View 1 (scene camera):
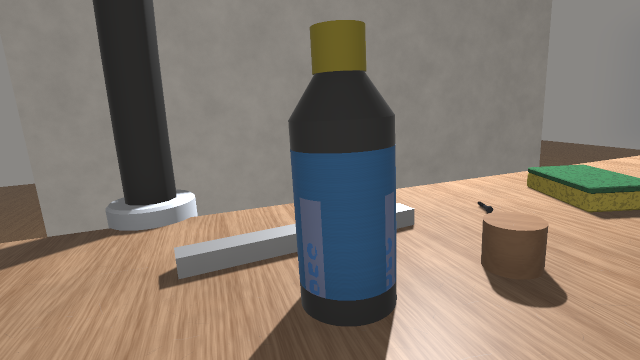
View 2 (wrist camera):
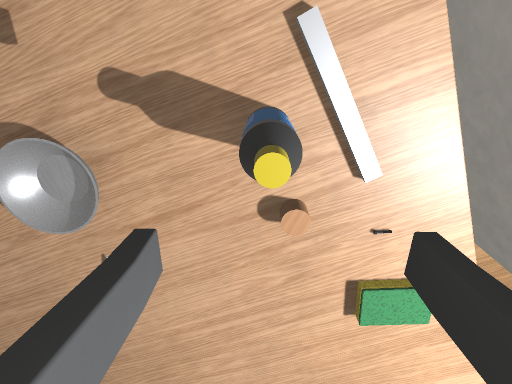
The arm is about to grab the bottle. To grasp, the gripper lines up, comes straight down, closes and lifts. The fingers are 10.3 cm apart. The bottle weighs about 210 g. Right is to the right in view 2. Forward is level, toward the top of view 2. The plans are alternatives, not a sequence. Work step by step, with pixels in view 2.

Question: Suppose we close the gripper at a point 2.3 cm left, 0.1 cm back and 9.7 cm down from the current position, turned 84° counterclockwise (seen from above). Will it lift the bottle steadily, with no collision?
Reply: Open fingertips: [236, 236] and [248, 101]
Their height above the table: 15.9 cm
Way in: clear.
Between the pads: nothing. They close 0.8 cm short of it.
Answer: No

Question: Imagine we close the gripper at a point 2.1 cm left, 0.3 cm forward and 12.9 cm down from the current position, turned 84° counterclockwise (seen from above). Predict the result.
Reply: Open fingertips: [241, 213] and [253, 91]
Their height above the table: 12.7 cm
Way in: clear.
The fingers overlap it by 2.5 cm from their tips.
They meet a corner or a slope.
That's too steep for friction to hold.
Answer: It slips out as the fingers close.

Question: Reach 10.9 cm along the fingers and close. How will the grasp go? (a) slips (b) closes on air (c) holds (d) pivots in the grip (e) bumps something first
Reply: Open fingertips: [205, 168] and [342, 169]
Their height above the table: 14.7 cm
Way in: clear.
The fingers overlap it by 0.4 cm from their tips.
Width at the pads: 2.7 cm
Once gripped, the pads press on it head-on.
Weight: about 210 g
Center of mass: [269, 142], 0.1 cm horizontally from the middle of where it's gripped
The pads can hold that.
Answer: c

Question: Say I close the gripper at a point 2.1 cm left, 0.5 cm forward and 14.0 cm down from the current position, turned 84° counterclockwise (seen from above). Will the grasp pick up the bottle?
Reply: Open fingertips: [242, 205] and [253, 87]
Their height above the table: 11.6 cm
Way in: clear.
The fingers overlap it by 3.5 cm from their tips.
They meet a corner or a slope.
That's too steep for friction to hold.
Answer: No.

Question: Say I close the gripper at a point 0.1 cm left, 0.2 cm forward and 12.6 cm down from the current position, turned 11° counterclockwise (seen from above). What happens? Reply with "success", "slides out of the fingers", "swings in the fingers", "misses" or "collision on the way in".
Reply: Open fingertips: [209, 170] and [335, 148]
Their height above the table: 13.0 cm
Way in: clear.
The fingers overlap it by 2.1 cm from their tips.
Width at the pads: 2.7 cm
Once gripped, the pads press on it head-on.
Weight: about 210 g
Center of mass: [269, 142], 0.2 cm horizontally from the middle of where it's gripped
The pads can hold that.
Answer: success
